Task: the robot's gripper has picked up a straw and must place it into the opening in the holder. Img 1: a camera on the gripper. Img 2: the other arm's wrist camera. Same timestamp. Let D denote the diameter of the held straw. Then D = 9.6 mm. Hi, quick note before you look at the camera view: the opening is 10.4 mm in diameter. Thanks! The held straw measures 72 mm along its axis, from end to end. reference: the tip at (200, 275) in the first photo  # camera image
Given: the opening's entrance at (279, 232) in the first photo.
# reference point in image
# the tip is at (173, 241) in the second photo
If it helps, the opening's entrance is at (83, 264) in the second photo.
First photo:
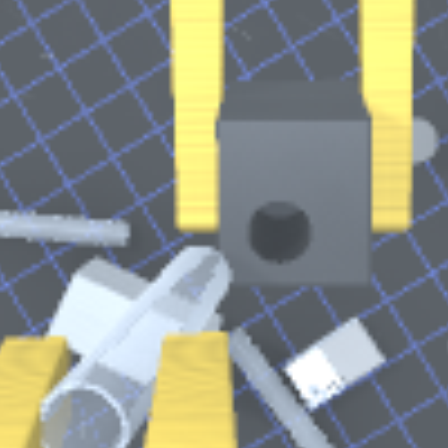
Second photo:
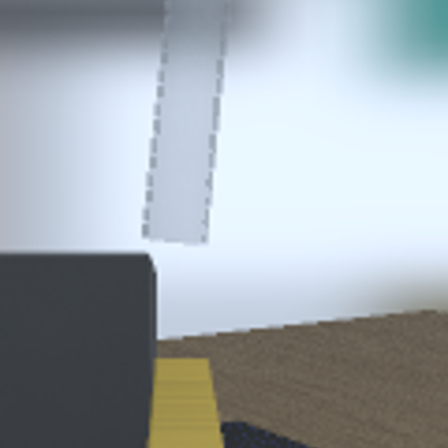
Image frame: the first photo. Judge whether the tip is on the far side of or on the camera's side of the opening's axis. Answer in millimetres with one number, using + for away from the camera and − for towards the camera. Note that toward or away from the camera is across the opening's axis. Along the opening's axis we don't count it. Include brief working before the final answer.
The first photo: tip at (200, 275), opening at (279, 232)
The second photo: tip at (173, 241), opening at (83, 264)
Let g be the gap along the axis, d the offset away from the first photo's camera, and s the offset to the right in the first photo
s ≈ -11.9 mm
In the first photo it looks 6.9 mm out along the axis: 0.26 g + 0.96 d + 0.11 s = 6.9
In the second photo it looks 3.5 mm out along the axis: 1.0 g - 0.08 d - 0.02 s = 3.5
Solving: g = 3.9 mm, d = 7.5 mm
Answer: 7.5
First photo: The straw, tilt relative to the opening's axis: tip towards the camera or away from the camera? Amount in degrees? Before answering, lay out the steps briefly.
Tip at (200, 275)
50 mm back along its center line: (130, 365)
If it were straight, that would be at (173, 398)
The difference has a component of 25.8 px towards the camera
At about 7.94 px/mm, that's 25.8 / 7.94 = 3.2 mm
Its tail end leans asin(3.2 / 50) = 4° that way, so its tip points away from the camera
Answer: Away, 4 degrees
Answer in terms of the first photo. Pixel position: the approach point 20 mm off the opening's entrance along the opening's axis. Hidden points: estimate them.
(279, 268)
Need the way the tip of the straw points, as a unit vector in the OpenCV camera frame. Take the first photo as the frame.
[0.15, -0.07, 0.99]
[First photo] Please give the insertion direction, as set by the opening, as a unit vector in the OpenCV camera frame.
[0.05, -0.15, 0.99]
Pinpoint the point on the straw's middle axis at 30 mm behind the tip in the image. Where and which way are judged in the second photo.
(194, 43)
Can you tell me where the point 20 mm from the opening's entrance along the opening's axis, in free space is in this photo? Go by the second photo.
(85, 126)
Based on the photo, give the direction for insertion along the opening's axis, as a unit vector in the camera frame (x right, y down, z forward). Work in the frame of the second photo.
[0.00, 0.98, -0.19]
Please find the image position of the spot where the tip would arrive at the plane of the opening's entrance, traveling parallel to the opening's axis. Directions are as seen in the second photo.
(173, 268)
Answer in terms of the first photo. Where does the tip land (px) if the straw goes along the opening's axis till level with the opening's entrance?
(202, 268)
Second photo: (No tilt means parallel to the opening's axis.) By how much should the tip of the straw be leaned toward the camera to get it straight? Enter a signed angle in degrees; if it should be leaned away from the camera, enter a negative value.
5°
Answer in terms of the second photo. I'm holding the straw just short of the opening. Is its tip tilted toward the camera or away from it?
Away from the camera.
